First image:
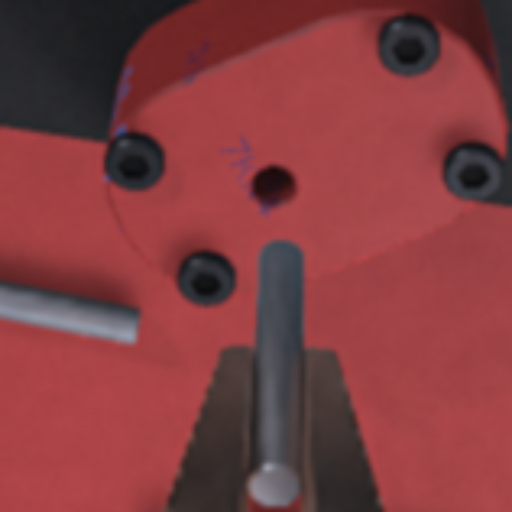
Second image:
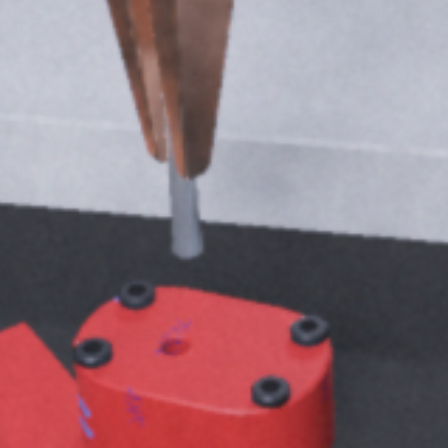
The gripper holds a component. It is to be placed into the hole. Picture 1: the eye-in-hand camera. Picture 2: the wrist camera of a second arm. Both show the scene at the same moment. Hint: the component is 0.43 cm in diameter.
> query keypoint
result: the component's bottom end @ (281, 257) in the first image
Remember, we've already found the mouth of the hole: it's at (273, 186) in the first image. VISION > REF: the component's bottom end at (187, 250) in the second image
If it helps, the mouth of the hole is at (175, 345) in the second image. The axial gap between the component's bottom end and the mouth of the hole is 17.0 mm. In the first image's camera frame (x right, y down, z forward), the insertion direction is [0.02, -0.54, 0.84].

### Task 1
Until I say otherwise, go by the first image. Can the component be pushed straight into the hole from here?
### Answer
Not yet. Move the component 0.1 cm to the left and 0.3 cm away from the viewer. Then slide it straight in.
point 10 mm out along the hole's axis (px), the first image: (271, 240)
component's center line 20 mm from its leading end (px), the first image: (278, 388)
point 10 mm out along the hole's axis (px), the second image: (171, 293)
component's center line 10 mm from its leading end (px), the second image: (184, 196)
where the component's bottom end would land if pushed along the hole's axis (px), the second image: (194, 340)
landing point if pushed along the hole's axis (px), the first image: (284, 162)
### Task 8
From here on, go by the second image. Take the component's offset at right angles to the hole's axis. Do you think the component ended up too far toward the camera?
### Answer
No
